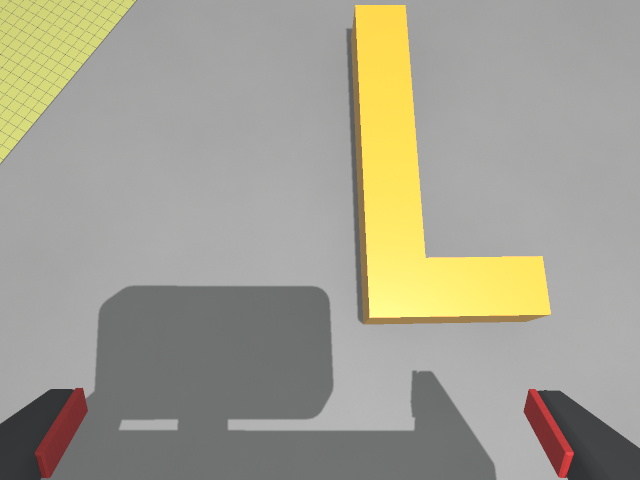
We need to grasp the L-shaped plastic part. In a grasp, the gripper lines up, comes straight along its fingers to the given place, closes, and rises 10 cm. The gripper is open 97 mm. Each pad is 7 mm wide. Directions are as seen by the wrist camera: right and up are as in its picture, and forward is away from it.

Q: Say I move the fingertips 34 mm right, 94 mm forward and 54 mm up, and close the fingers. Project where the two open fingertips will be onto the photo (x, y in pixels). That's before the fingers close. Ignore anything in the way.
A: (277, 193) and (514, 196)

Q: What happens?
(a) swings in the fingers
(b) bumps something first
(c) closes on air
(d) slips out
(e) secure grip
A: e
